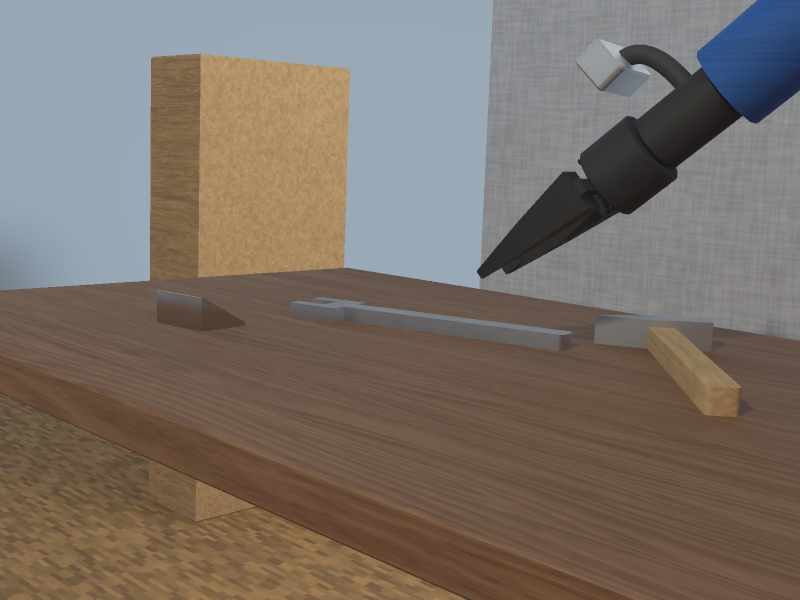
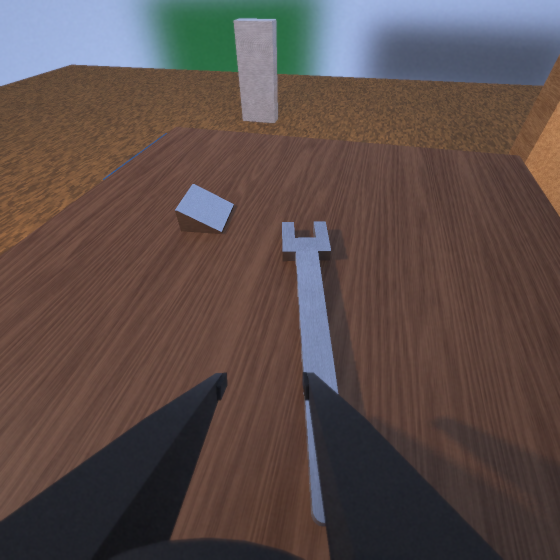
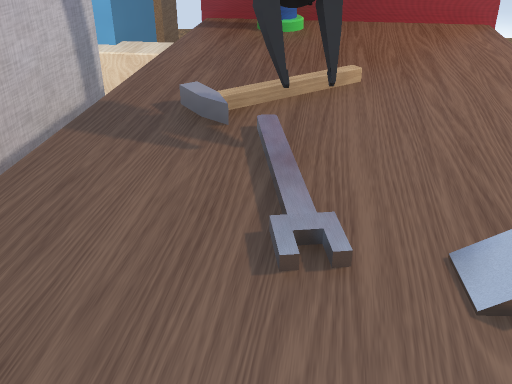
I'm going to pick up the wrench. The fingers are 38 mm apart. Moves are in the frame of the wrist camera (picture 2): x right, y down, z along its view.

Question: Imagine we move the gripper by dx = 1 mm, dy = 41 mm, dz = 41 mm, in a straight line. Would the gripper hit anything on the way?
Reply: Yes.

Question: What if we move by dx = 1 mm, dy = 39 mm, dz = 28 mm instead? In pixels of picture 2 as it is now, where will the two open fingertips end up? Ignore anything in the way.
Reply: [236, 429] and [300, 429]

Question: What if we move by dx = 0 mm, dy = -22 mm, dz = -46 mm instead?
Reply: [205, 357] and [312, 356]

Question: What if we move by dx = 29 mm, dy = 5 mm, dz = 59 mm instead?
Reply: [283, 358] and [338, 358]

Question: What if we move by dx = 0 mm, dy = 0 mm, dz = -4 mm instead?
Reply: [226, 381] and [303, 381]
